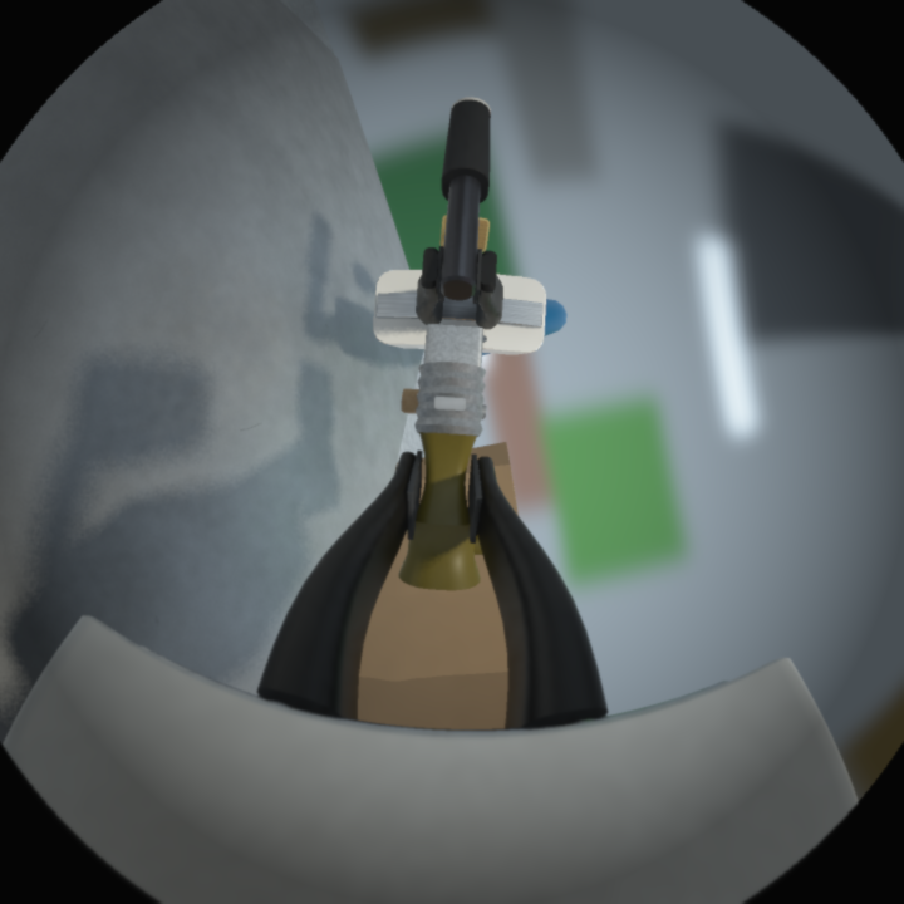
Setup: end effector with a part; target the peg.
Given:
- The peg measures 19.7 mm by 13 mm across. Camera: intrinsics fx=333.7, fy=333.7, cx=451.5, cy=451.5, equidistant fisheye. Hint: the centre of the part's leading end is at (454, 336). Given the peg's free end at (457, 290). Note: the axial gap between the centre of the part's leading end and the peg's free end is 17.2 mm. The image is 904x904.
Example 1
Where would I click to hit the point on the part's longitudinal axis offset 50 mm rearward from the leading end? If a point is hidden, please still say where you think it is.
(446, 471)

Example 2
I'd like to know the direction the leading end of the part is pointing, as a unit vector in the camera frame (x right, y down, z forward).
[0.06, -1.00, -0.02]

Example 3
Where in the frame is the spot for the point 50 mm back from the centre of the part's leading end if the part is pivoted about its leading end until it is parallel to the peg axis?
(445, 471)

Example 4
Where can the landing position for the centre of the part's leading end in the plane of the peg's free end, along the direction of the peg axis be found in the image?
(457, 296)

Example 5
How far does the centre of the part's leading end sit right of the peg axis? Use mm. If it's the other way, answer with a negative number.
0.0

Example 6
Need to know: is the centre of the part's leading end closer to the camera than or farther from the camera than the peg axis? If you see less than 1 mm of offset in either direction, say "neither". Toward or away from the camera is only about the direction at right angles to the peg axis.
farther

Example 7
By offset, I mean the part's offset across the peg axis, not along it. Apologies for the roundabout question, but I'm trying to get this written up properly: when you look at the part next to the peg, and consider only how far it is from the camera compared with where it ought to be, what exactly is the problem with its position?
It's too far from the camera
